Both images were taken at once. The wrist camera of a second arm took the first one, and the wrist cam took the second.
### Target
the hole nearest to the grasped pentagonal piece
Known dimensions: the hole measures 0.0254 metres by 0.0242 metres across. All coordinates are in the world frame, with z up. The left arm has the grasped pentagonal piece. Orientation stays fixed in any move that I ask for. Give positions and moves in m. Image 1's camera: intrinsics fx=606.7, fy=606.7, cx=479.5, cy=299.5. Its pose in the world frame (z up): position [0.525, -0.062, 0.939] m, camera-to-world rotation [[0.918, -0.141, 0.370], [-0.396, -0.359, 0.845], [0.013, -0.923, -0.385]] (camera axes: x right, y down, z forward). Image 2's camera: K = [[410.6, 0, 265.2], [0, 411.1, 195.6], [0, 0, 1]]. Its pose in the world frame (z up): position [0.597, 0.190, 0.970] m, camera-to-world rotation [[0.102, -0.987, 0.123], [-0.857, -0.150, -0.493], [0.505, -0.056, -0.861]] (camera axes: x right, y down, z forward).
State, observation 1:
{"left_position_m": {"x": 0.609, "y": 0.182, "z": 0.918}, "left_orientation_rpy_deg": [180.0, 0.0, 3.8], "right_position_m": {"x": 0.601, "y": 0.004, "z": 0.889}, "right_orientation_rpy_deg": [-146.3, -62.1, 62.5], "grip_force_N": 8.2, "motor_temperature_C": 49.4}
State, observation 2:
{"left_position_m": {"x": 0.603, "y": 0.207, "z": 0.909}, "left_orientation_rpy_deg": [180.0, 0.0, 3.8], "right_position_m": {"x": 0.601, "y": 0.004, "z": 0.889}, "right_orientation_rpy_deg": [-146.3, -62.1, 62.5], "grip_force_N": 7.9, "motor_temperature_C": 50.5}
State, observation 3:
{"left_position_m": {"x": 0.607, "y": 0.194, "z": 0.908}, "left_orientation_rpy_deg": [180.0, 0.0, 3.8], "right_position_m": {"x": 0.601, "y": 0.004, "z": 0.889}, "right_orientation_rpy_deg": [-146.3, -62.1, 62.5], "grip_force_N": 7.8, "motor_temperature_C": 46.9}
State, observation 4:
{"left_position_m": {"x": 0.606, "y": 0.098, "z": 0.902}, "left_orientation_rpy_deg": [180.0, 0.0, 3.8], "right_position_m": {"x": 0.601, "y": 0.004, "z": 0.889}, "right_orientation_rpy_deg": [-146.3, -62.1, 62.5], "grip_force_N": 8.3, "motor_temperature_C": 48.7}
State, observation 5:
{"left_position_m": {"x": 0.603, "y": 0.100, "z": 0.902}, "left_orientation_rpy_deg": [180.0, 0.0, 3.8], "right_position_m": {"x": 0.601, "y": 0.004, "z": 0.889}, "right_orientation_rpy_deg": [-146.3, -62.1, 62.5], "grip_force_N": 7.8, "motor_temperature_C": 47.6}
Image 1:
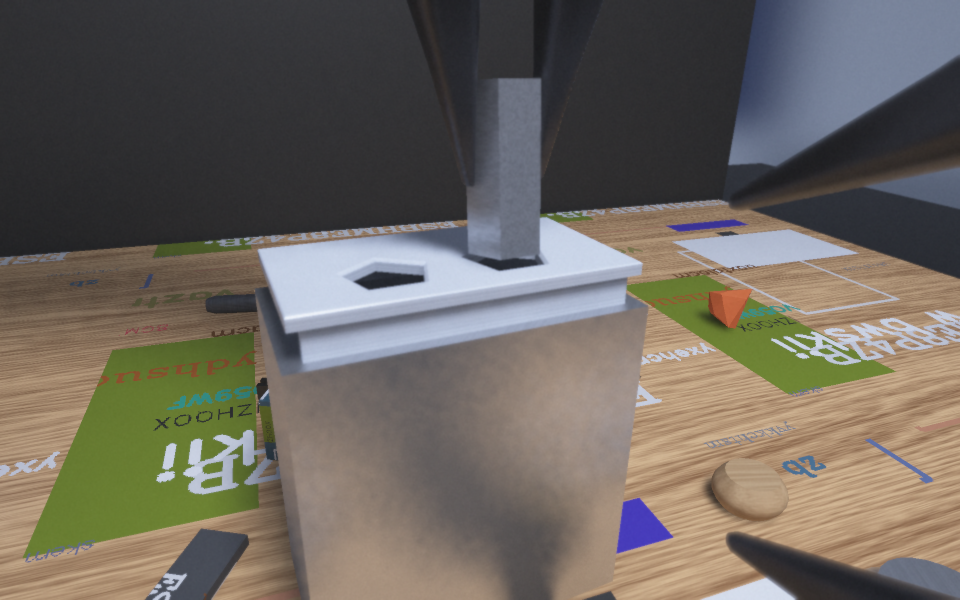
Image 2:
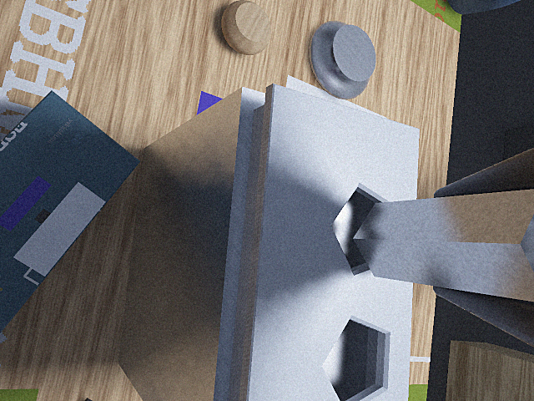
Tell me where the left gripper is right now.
{"x": 0.603, "y": 0.100, "z": 0.902}
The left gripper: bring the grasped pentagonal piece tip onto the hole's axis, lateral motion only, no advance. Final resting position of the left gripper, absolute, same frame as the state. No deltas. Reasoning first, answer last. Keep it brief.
Now at {"x": 0.603, "y": 0.100, "z": 0.902}
Move by {"x": 0.003, "y": 0.004, "z": 0.000}
x: 0.603 + 0.003 = 0.606
y: 0.100 + 0.004 = 0.104
z: 0.902 + 0.000 = 0.902
Answer: {"x": 0.606, "y": 0.104, "z": 0.902}
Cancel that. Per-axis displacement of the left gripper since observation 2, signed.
{"x": 0.000, "y": -0.107, "z": -0.007}
